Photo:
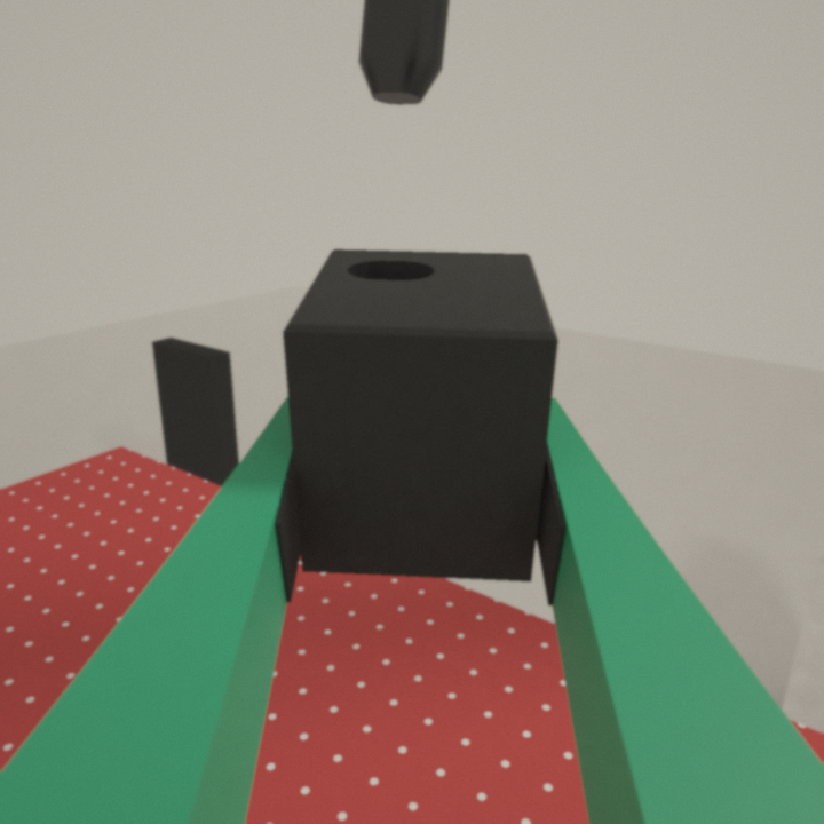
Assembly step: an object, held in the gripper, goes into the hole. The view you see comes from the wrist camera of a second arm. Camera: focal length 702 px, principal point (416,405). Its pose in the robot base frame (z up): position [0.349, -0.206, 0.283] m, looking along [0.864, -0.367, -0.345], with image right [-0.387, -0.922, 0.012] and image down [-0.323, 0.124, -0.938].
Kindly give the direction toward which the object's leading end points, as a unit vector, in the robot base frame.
[-0.17, 0.18, -0.97]
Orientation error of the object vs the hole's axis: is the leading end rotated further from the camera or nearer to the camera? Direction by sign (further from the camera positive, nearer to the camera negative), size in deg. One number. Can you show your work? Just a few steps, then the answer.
If it were straight, the object would be seen about 86° from end-on
It's seen about 106° from end-on
Its tail end leans 106 - 86 = 20° further from the camera, so its leading end points nearer to the camera
Answer: -20
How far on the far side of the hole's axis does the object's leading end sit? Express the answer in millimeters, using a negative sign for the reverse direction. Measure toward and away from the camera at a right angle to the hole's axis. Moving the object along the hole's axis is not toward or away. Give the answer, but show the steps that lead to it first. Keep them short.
Leading end at (396,99), hole at (391,270)
Gap along the axis ≈ 23.1 mm
Pushed straight in, it lands at (397,277)
Its miss has a component of 7.2 px nearer to the camera
Scale that way ≈ 2.05 px/mm
Offset = 7.2 / 2.05 = 3.5 mm
Answer: -3.5
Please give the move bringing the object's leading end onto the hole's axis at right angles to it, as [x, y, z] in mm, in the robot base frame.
[3.6, -0.5, 0.4]
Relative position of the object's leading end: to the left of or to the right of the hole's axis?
Right
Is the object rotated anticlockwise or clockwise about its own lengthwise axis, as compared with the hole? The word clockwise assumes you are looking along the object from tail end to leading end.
Clockwise
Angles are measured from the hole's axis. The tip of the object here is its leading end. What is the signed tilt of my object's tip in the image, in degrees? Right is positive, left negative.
-6°
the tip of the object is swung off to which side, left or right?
left
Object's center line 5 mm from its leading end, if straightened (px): (396,54)
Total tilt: 21 deg
